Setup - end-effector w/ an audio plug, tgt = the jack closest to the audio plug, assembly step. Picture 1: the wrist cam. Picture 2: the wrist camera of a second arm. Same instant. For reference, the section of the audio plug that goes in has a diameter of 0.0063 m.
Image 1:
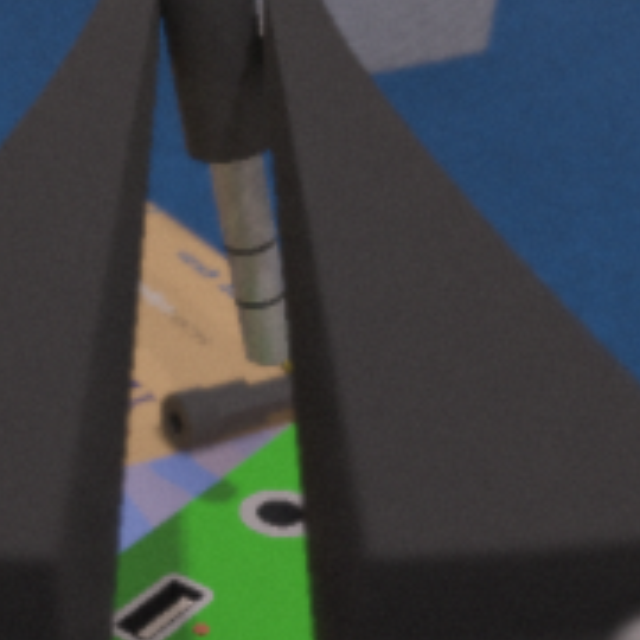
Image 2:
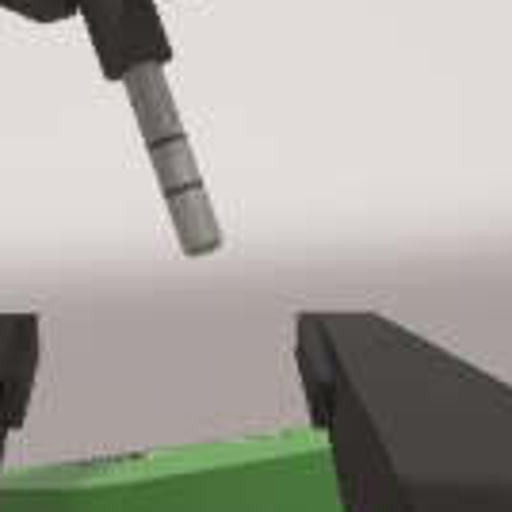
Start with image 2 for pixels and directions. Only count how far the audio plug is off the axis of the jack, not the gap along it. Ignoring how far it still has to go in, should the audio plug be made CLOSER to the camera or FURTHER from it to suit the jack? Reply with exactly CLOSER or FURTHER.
FURTHER

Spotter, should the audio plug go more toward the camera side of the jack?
No

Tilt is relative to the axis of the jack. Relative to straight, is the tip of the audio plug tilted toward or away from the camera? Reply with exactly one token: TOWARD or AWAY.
TOWARD

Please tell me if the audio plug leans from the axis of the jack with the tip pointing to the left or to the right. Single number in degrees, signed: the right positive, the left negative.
13.2

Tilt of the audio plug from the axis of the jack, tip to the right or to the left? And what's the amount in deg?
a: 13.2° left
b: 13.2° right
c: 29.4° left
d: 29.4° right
b

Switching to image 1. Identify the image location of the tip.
(271, 357)

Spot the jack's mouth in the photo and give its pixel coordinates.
(280, 513)

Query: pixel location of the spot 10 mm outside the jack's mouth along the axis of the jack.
(287, 455)

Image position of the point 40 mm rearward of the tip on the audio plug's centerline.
(218, 66)

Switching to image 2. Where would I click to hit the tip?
(205, 252)

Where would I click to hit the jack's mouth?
(257, 437)

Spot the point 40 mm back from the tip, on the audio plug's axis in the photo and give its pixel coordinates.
(117, 7)

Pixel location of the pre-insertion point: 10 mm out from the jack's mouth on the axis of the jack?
(249, 370)

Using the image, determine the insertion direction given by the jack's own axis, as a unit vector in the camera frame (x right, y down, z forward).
[0.11, 0.99, -0.06]

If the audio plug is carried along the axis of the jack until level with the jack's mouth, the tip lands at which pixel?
(226, 442)

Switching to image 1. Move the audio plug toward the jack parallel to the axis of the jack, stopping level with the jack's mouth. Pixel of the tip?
(253, 529)
